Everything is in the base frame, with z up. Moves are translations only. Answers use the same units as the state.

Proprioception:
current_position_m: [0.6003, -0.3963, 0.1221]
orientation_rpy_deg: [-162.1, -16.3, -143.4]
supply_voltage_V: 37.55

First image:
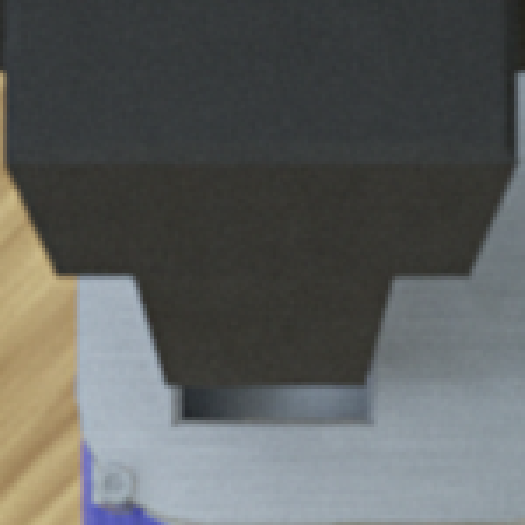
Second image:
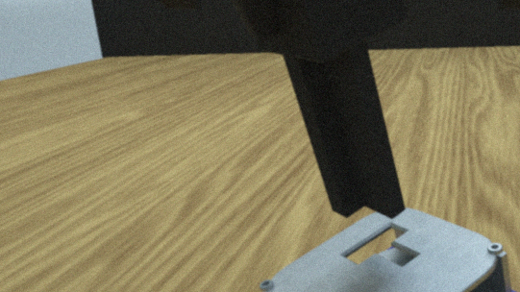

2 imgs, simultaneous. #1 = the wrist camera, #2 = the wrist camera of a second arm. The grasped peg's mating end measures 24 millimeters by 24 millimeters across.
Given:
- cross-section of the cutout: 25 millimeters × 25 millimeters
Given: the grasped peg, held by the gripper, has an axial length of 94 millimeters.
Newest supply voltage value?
37.55 V
